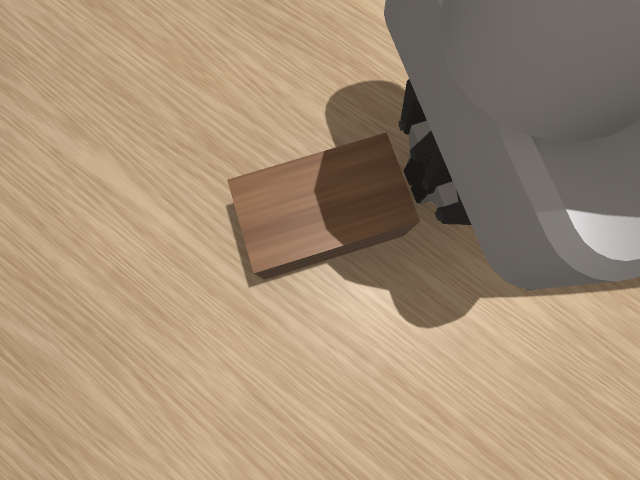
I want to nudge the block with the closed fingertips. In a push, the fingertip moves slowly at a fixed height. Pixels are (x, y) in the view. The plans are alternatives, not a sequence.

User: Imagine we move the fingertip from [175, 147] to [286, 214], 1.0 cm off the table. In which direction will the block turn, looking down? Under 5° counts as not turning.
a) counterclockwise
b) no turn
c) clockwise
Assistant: a

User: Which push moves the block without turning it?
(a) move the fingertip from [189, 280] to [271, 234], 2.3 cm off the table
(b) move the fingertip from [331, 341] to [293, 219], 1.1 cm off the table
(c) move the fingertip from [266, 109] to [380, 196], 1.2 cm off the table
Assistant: (a)
